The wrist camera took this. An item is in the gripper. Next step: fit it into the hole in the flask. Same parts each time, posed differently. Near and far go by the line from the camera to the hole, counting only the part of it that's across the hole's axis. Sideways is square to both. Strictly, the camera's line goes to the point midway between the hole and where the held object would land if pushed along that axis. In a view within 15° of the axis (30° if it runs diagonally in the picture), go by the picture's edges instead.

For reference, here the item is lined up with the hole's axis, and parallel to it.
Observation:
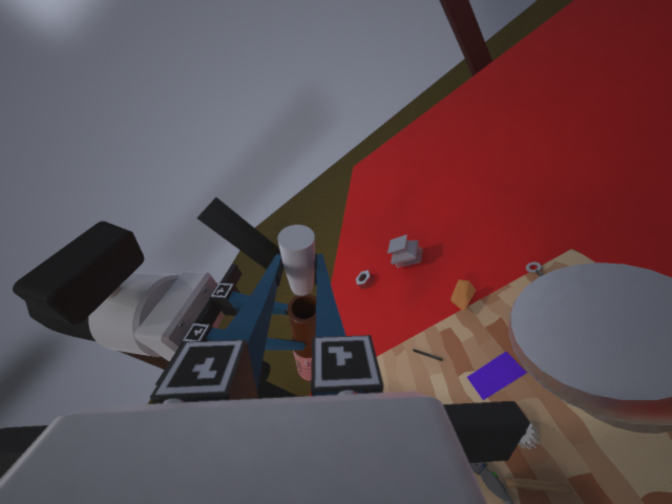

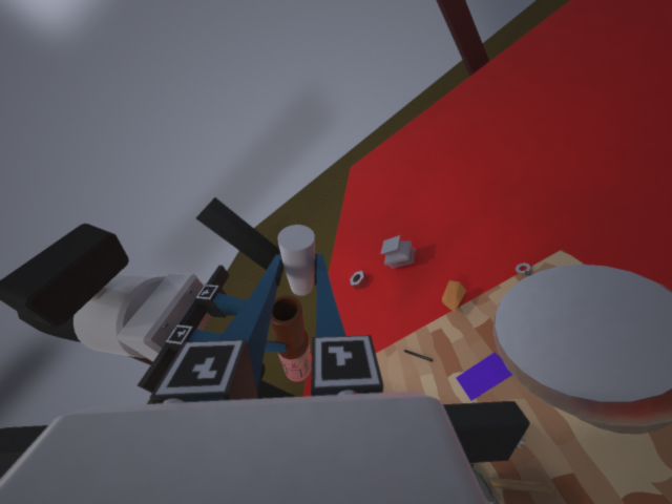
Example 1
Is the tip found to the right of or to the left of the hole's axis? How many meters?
right, 0.0138 m
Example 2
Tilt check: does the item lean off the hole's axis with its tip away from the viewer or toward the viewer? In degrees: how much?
0°

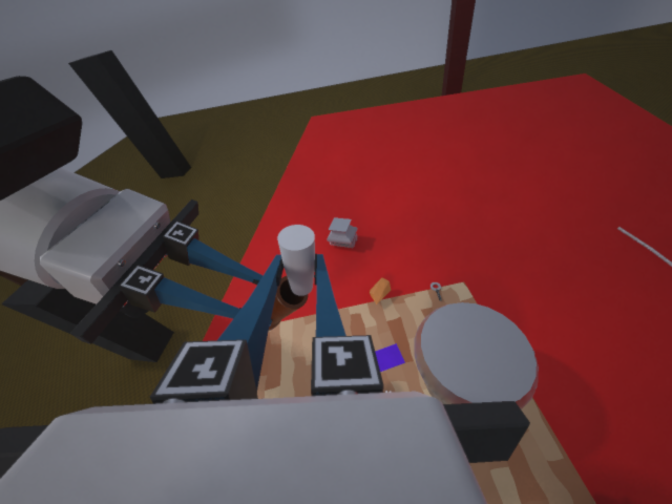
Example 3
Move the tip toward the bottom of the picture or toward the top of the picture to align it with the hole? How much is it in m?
up, 0.0017 m
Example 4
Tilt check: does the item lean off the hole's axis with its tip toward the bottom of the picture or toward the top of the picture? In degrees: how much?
down, 12°

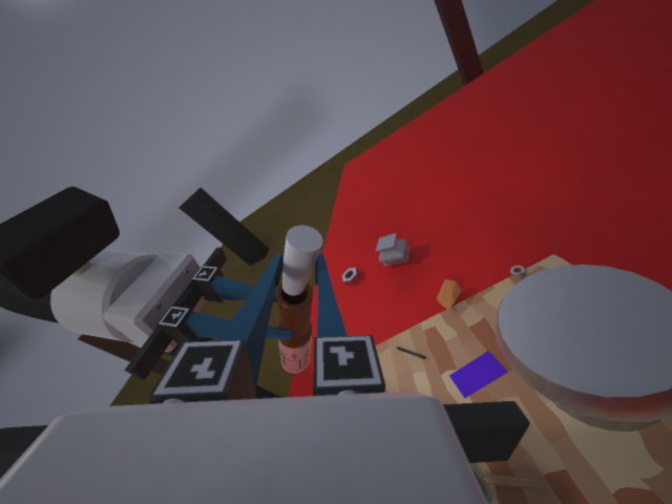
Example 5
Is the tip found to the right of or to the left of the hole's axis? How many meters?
left, 0.0009 m
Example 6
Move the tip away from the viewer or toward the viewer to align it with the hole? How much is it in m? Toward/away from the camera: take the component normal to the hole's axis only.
away, 0.0023 m

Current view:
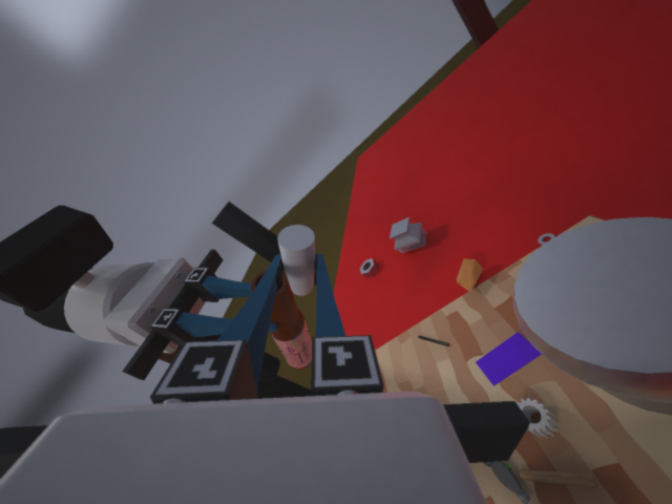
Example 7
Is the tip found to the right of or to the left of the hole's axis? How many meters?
right, 0.0188 m
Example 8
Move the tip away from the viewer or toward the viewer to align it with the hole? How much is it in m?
away, 0.0125 m

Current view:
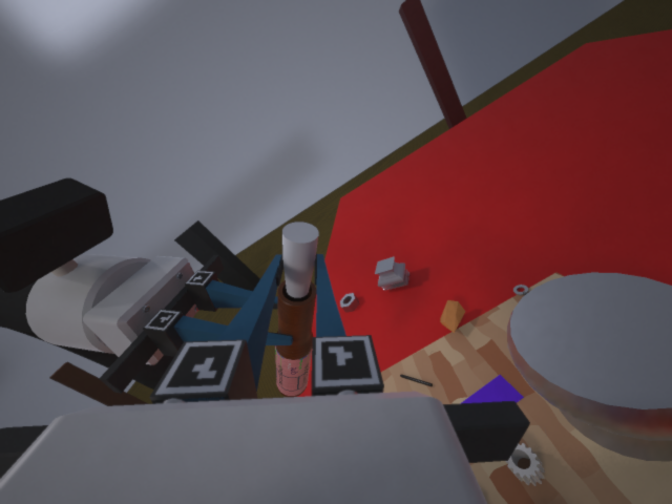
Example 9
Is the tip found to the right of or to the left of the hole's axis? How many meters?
right, 0.0002 m
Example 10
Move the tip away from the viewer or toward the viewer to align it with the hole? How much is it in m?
toward, 0.0002 m
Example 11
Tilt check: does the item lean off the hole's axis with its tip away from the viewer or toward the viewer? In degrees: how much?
0°

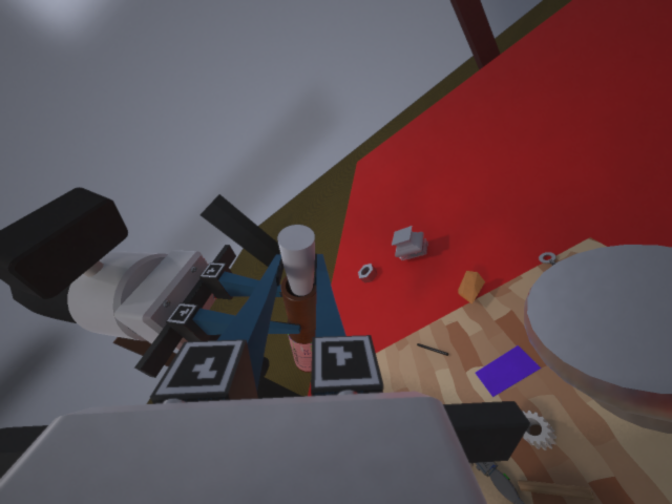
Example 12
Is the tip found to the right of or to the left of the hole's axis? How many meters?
right, 0.0012 m
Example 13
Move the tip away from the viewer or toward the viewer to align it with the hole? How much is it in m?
away, 0.0018 m
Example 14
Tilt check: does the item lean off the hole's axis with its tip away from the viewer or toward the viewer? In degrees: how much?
0°
